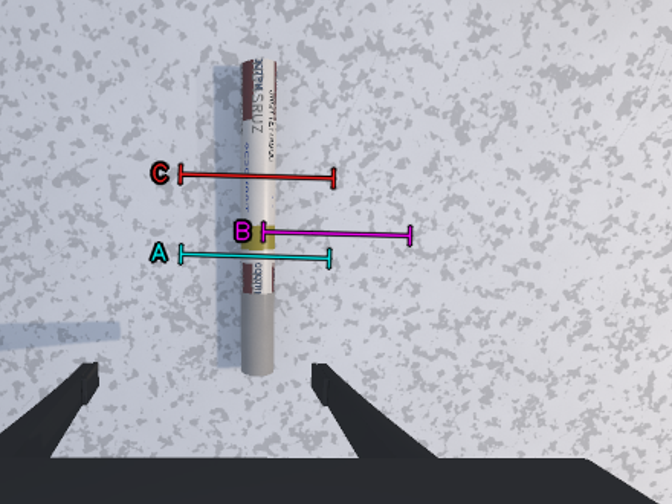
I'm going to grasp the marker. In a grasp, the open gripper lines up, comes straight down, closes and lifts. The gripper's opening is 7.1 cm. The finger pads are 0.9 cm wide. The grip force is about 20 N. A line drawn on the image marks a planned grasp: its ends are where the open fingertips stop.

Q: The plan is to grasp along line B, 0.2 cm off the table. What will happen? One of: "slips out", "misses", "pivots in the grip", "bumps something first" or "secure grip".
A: bumps something first
